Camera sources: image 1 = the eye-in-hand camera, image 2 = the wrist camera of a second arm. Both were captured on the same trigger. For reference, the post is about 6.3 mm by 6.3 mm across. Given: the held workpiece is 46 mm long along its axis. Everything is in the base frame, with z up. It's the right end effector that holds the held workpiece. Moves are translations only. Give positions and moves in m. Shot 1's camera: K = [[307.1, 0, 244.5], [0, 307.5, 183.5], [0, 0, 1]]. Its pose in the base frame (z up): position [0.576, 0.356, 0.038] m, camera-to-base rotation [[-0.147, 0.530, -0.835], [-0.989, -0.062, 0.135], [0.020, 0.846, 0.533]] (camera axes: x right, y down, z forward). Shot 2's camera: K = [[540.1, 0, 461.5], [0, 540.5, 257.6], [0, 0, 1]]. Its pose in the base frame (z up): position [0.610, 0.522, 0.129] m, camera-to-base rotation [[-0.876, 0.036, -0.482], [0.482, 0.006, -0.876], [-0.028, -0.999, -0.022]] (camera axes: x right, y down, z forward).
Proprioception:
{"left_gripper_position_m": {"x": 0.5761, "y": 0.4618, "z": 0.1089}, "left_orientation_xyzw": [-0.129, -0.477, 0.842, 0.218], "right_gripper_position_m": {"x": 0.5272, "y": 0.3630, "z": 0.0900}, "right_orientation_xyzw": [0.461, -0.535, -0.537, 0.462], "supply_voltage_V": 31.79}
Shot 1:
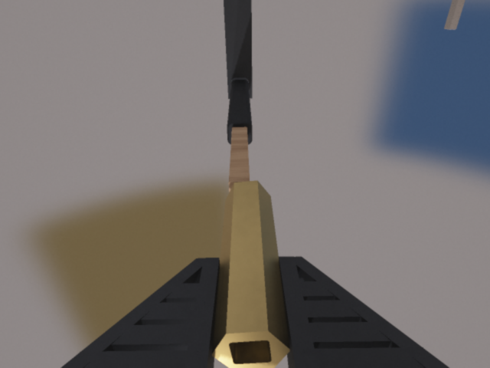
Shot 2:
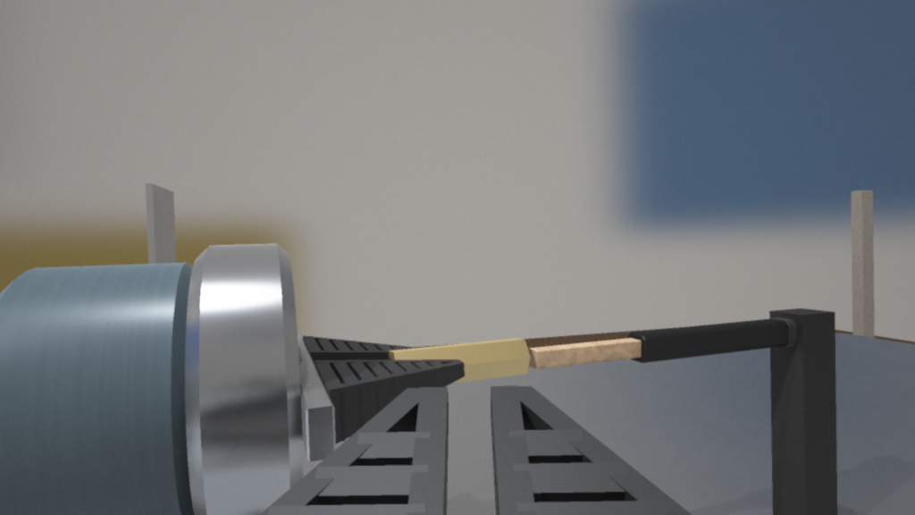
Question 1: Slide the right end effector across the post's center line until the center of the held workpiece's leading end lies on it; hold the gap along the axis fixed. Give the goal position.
{"x": 0.5276, "y": 0.3655, "z": 0.0891}
